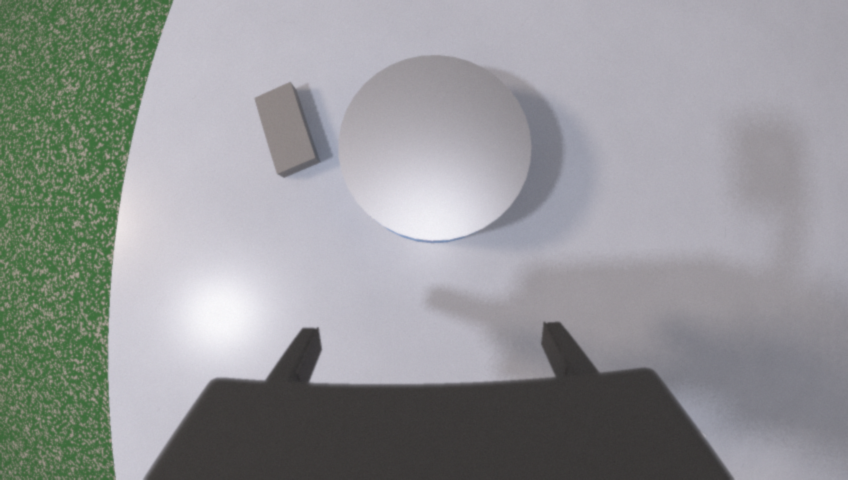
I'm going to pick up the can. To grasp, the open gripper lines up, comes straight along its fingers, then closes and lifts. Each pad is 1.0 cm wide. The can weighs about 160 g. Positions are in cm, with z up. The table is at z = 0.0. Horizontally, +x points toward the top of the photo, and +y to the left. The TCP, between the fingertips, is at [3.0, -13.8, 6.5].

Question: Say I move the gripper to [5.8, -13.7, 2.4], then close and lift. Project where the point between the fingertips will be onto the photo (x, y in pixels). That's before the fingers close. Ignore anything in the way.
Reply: [428, 257]

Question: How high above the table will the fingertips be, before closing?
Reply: 2.4 cm

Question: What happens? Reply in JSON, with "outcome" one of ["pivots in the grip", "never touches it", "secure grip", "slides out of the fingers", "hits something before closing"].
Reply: {"outcome": "never touches it"}

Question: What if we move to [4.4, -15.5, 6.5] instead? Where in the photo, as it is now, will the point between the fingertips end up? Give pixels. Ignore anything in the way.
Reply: [479, 296]

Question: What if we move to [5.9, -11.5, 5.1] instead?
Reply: [371, 255]
